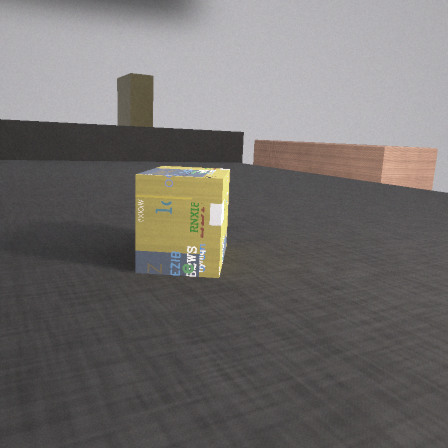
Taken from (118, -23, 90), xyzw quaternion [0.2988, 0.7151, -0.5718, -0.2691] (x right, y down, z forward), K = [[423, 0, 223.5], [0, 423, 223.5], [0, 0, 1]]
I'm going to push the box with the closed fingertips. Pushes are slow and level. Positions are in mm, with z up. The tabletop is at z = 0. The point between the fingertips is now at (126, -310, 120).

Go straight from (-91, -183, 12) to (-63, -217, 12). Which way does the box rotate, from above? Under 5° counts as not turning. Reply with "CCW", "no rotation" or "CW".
CW
